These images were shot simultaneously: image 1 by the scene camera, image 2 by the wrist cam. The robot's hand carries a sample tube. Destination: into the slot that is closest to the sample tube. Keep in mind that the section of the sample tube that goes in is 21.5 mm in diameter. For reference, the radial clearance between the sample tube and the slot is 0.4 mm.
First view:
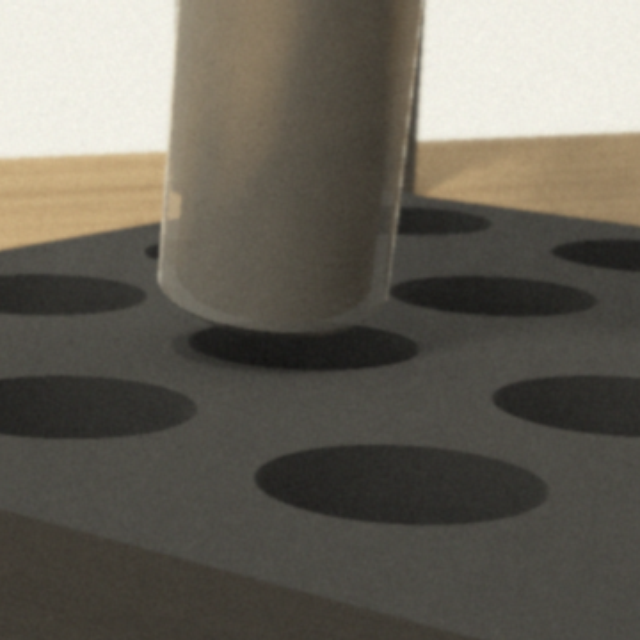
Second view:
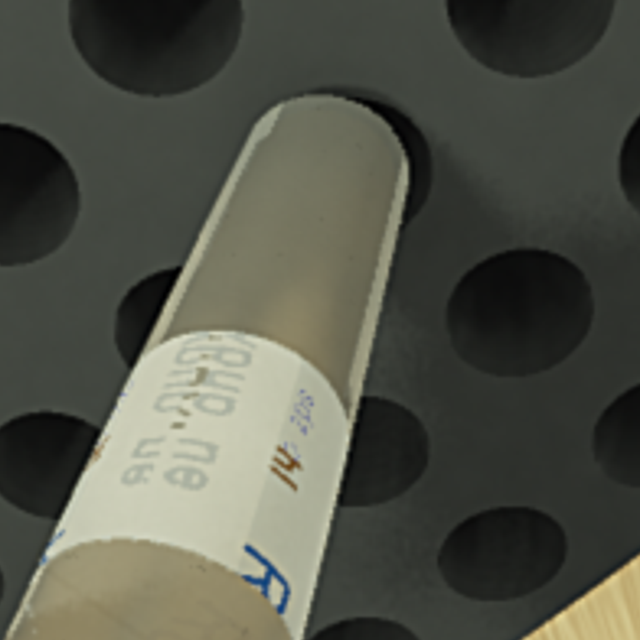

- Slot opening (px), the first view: [303, 344]
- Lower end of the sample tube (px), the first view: [272, 295]
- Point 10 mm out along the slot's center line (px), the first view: [308, 240]
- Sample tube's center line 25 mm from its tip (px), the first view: [296, 32]
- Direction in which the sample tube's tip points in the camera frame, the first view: [-0.06, 0.87, 0.48]
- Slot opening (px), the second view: [351, 174]
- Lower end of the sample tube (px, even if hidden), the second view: [326, 167]
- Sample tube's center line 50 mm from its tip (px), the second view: [243, 401]
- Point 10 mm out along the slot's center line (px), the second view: [356, 207]
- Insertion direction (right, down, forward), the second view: [0.01, -0.53, 0.85]
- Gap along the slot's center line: 5.5 mm
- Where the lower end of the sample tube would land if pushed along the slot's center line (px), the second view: [324, 150]
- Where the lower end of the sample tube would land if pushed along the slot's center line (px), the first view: [270, 352]
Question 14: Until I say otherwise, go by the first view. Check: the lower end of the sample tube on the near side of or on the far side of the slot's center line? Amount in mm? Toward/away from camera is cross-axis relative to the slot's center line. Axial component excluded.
Near side, 4.0 mm
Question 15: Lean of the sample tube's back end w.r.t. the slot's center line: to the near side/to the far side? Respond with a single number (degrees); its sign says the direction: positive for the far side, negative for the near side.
-12
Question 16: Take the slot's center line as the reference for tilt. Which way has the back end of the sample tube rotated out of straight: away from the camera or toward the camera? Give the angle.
Toward the camera, 12°
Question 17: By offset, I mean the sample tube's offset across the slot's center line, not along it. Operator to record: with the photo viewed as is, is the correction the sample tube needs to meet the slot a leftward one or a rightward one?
Rightward
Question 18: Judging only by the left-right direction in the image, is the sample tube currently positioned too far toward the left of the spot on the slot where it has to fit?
Yes
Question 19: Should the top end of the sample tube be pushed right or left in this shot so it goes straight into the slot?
Left.
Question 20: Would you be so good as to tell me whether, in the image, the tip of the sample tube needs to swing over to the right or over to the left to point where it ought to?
It needs to swing 3° over to the right.
